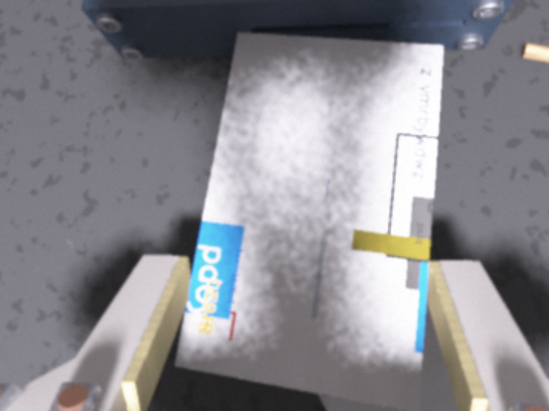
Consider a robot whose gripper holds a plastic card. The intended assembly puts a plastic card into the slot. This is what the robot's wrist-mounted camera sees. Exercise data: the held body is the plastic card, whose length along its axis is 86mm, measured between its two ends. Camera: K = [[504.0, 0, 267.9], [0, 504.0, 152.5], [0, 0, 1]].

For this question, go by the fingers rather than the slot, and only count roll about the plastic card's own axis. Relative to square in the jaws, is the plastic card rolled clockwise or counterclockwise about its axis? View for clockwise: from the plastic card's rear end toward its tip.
Counterclockwise
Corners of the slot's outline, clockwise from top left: (251, 27), (466, 20), (463, 25), (252, 32)
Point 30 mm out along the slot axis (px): (358, 133)

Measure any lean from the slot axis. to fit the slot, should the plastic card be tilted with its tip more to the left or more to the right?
left
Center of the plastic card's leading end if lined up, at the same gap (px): (356, 38)
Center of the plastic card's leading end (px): (337, 39)

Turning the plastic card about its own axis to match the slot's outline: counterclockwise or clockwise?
Clockwise

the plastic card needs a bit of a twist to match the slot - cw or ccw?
cw
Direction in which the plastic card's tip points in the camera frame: [0.15, -0.95, 0.26]

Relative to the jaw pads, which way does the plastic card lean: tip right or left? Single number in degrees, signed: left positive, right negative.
-7
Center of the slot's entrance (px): (355, 26)
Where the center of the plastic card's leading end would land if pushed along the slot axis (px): (336, 27)
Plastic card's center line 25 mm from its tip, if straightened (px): (338, 128)
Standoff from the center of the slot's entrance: 4 mm
